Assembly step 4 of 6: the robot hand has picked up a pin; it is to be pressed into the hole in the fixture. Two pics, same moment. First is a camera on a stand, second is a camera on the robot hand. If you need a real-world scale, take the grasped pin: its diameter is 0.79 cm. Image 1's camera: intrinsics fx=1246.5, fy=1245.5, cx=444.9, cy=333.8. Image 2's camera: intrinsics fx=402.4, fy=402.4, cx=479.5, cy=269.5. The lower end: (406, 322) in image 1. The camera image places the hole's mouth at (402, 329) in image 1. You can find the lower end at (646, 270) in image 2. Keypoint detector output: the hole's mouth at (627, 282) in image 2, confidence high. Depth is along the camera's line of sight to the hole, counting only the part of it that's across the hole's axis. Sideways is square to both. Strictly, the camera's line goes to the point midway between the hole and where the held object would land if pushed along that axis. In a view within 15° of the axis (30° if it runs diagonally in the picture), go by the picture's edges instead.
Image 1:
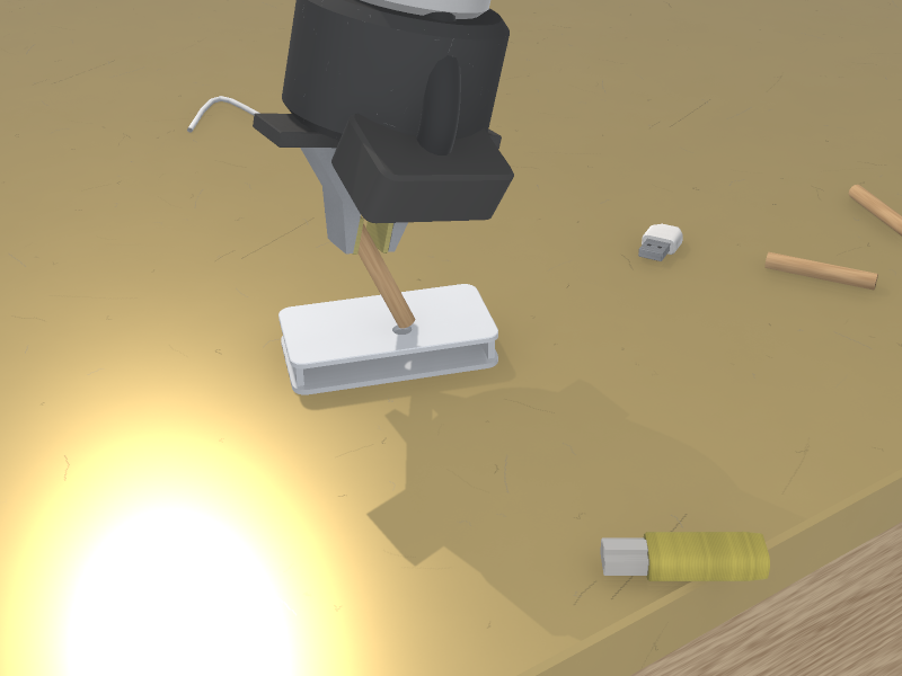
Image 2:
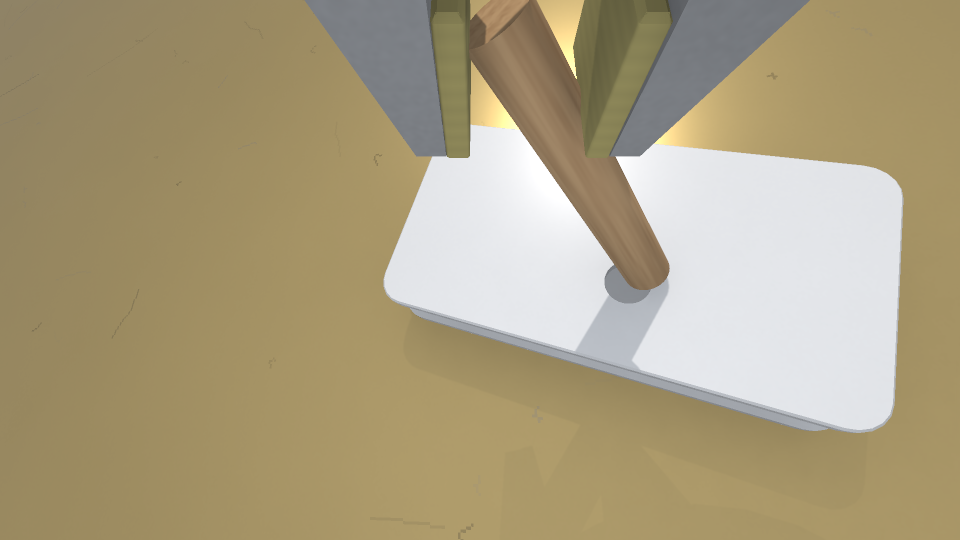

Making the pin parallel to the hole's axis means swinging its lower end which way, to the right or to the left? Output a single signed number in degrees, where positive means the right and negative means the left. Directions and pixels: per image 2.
-23
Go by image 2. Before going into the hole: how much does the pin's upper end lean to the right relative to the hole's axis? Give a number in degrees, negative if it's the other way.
-23
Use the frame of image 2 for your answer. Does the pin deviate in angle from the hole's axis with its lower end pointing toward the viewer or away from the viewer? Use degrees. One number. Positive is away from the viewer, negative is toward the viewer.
-3
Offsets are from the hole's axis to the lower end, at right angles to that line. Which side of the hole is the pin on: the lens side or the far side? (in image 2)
the far side
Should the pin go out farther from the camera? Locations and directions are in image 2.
No
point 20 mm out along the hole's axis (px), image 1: (400, 289)
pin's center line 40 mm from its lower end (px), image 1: (366, 248)
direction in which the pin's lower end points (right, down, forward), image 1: [0.40, 0.76, 0.51]
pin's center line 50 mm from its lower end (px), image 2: (501, 29)
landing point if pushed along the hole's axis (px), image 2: (645, 273)
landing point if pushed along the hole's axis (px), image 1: (406, 325)
